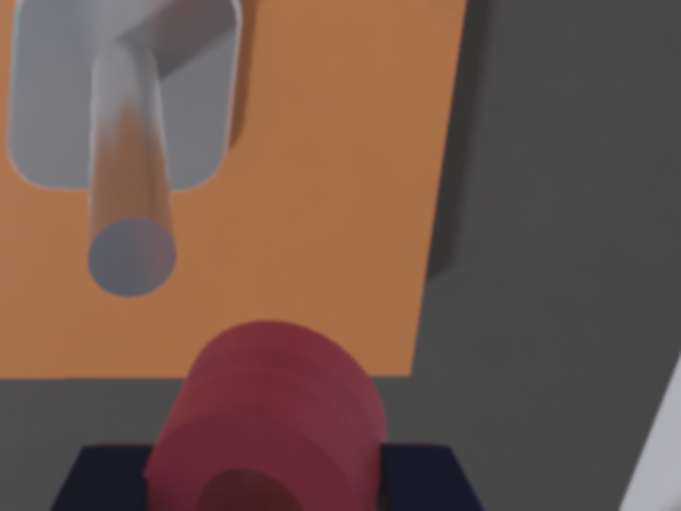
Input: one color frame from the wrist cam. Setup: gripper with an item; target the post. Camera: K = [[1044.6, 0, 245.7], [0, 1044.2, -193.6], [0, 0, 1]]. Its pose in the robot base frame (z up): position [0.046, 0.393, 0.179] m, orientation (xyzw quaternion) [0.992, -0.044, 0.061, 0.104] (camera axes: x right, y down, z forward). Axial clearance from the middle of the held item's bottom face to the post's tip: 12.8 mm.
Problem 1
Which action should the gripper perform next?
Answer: Tilt the item's back end 21° right and 7° away from the camera, pivoting on its leading end. Shift the item 14.1 mm left and 12.5 mm towards the camera. Then push it straight on.

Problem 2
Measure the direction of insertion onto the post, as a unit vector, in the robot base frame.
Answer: [0.00, 0.00, -1.00]

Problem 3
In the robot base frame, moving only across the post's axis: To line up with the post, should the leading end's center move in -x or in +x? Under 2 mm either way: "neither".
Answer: -x

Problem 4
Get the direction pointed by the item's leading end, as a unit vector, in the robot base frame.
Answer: [0.36, -0.09, -0.93]

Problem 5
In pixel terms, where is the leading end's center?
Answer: (283, 414)

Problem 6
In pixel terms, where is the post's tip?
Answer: (132, 258)

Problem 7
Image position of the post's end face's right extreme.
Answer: (176, 250)

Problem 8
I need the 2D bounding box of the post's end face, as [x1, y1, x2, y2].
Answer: [87, 218, 176, 297]

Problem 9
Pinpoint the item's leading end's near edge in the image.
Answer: (275, 318)

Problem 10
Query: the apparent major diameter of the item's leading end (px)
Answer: 212 px

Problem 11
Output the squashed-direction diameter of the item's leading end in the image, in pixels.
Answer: 175 px

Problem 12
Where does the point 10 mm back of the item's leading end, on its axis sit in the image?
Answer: (262, 485)

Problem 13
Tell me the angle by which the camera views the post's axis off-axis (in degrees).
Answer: 35°

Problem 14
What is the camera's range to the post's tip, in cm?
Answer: 12.9 cm

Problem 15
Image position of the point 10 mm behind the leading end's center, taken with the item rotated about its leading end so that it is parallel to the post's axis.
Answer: (301, 493)

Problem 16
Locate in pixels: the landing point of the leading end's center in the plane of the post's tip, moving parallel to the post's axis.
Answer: (265, 330)
